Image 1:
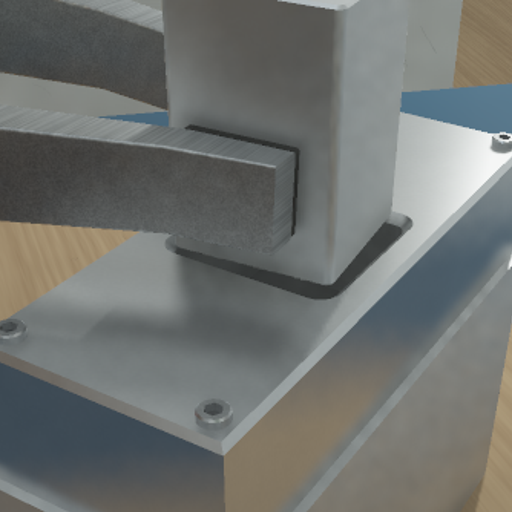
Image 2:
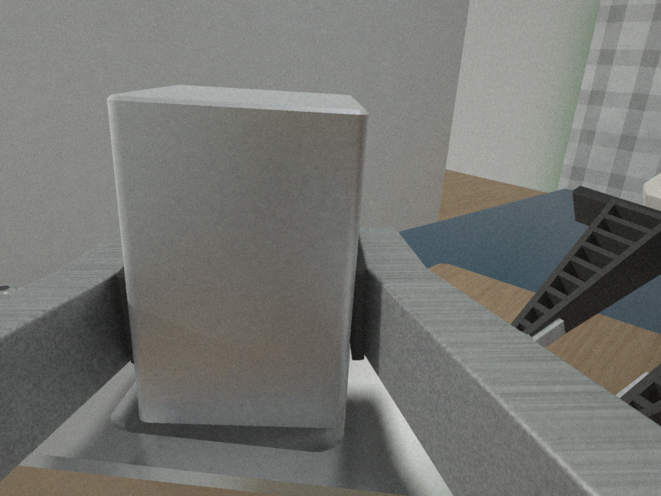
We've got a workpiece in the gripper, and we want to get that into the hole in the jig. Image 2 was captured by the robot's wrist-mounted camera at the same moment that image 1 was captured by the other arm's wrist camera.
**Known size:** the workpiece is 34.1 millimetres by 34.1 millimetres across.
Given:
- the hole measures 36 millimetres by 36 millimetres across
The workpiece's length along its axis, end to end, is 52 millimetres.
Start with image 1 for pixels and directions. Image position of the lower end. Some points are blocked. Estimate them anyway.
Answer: (286, 229)
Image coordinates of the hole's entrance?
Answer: (291, 232)
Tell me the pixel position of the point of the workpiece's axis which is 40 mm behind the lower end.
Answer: (290, 34)
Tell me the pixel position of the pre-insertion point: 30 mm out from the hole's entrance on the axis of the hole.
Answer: (294, 91)
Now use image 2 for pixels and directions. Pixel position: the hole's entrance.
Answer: (248, 369)
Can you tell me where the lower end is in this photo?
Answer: (253, 367)
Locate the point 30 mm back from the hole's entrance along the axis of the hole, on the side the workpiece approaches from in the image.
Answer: (248, 228)
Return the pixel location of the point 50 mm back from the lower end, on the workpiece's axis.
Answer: (254, 106)
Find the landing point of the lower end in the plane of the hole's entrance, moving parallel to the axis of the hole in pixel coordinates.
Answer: (253, 371)
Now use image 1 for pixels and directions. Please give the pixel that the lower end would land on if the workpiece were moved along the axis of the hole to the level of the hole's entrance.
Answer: (286, 234)
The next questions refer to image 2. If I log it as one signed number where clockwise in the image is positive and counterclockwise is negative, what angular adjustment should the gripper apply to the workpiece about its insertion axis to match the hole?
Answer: 6°
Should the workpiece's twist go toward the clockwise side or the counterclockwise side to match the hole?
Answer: clockwise
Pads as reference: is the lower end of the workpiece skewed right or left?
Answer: left
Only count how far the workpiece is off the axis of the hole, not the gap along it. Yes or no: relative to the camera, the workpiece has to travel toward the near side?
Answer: No
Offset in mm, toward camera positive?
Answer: 0.8 mm
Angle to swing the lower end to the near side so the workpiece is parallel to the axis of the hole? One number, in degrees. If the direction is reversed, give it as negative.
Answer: 0
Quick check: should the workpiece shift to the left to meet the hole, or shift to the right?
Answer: It should shift to the left.
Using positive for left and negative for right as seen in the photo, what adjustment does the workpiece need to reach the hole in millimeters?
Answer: +1.0 mm
